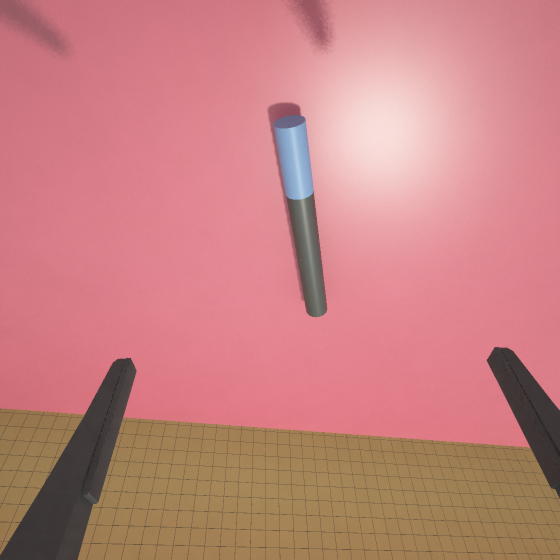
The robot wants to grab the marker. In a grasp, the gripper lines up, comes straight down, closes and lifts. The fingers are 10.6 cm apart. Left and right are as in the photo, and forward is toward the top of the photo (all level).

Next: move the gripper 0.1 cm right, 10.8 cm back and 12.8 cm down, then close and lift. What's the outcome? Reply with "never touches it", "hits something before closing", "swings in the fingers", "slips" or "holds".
holds

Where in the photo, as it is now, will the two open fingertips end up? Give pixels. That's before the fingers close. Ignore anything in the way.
(218, 301) and (362, 297)

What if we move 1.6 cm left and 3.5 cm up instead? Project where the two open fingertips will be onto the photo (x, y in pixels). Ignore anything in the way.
(26, 492) and (485, 477)

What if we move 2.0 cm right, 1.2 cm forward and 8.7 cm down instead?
(221, 182) and (460, 176)

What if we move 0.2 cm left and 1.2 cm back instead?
(137, 386) and (468, 376)

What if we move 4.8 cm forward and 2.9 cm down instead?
(115, 165) and (510, 155)

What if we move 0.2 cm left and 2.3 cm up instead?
(103, 438) and (519, 425)

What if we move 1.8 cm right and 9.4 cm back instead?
(225, 480) and (452, 473)

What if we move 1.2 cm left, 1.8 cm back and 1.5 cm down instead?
(123, 359) and (419, 350)
